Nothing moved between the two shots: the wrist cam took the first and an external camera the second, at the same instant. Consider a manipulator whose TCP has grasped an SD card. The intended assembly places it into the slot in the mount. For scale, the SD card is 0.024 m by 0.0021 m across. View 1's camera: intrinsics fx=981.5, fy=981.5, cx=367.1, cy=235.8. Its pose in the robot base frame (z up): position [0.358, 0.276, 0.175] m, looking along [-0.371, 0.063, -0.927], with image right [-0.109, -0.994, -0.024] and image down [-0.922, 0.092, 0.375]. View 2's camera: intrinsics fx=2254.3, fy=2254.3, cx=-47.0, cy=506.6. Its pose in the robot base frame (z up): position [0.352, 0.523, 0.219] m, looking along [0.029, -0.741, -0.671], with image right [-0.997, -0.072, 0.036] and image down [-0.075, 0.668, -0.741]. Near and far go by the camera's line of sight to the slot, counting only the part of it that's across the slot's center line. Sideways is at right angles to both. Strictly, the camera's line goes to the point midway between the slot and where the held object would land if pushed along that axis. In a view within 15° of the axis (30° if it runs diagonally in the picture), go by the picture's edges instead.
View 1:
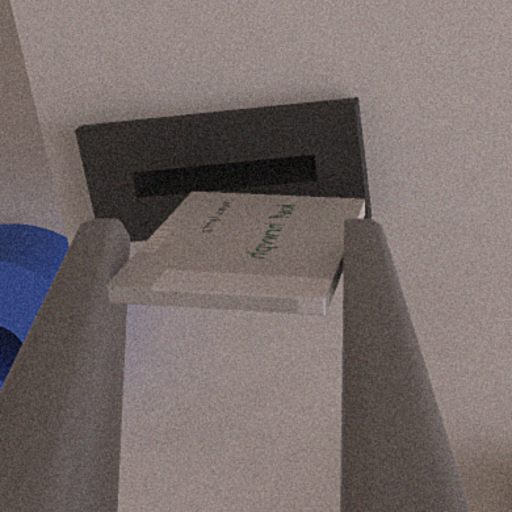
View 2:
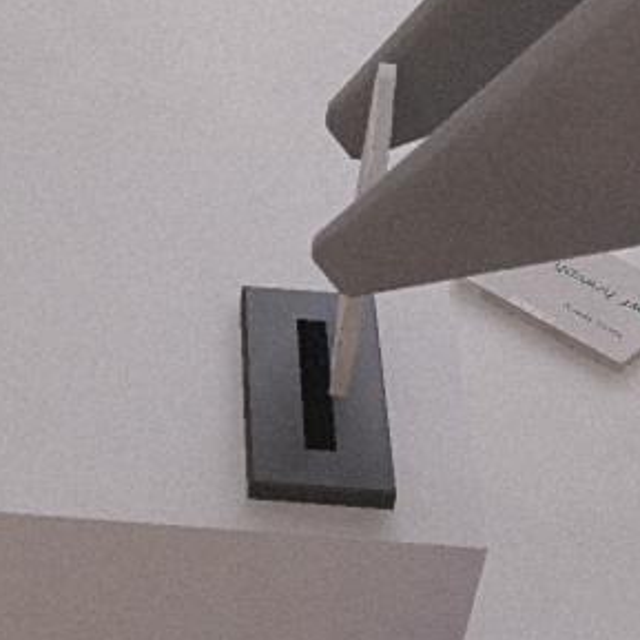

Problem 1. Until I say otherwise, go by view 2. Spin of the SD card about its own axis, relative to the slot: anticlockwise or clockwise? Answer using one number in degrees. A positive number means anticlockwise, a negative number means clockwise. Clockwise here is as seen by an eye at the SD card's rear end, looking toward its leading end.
-6
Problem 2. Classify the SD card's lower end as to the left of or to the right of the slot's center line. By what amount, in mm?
right, 2.2 mm
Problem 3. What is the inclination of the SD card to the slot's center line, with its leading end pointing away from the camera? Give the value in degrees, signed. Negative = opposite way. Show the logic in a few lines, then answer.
Leading end at [344, 329]
30 mm back along its center line: [379, 139]
If it were straight, that would be at [383, 124]
The difference has a component of 14.7 px nearer to the camera
At about 4.63 px/mm, that's 14.7 / 4.63 = 3.2 mm
Its rear end leans asin(3.2 / 30) = 6° that way, so its leading end points further from the camera
So: 6
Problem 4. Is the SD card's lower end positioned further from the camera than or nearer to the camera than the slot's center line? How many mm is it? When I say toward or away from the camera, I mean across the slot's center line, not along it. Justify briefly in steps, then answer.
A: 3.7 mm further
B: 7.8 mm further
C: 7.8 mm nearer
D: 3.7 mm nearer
View 2: leading end at [344, 329], slot at [315, 382]
View 1: leading end at [278, 201], slot at [224, 176]
Let g be the gap along the axis, d the offset away from view 2's camera, and s the offset to the right in view 2
s ≈ 2.2 mm
In view 2 it looks 7.1 mm out along the axis: 0.79 g + 0.62 d = 7.1
In view 1 it looks 8.0 mm across the axis (right is positive): 0.91 d + 0.42 s = 8.0
Solving: g = 2.9 mm, d = 7.8 mm
So: B
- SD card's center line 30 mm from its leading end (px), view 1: [219, 293]
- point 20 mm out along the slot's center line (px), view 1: [198, 229]
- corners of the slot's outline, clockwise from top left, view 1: [131, 172], [314, 154], [318, 180], [136, 198]
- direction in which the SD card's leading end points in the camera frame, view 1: [0.13, -0.36, 0.92]
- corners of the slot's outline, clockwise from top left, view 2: [296, 318], [326, 320], [337, 451], [304, 449]
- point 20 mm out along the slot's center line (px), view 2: [340, 250]
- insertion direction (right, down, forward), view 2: [-0.04, 0.74, 0.67]
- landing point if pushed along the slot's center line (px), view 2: [340, 348]
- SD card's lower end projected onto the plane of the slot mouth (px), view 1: [280, 194]
